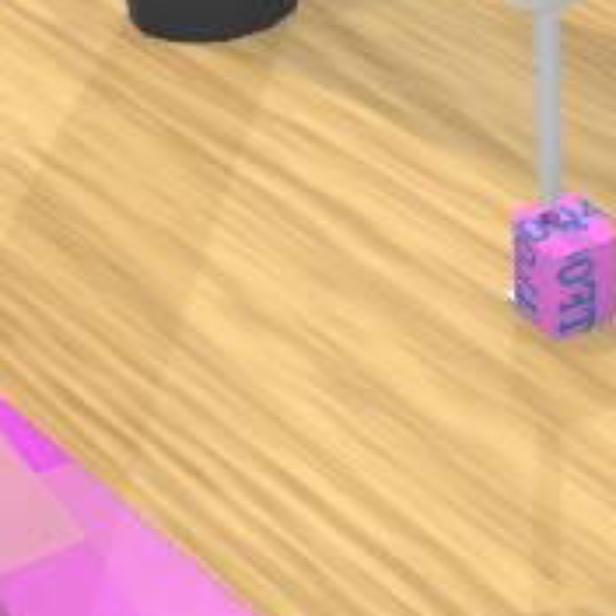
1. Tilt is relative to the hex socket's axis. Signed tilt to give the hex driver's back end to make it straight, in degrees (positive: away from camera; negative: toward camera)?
+8°

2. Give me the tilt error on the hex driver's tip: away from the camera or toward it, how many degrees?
Away from the camera, 8°
